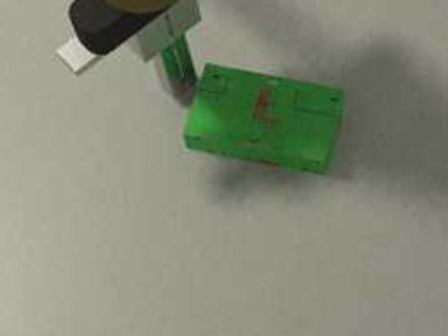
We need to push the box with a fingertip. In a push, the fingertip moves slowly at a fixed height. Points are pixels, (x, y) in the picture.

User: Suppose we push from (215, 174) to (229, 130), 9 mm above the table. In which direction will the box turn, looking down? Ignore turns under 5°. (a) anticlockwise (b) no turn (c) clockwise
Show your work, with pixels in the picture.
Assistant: In the picture, it goes mostly up.
The center of mass is at (265, 119).
The push's line passes left of the center of mass.
Pushing up, left of the center of mass, turns it clockwise.
Answer: c
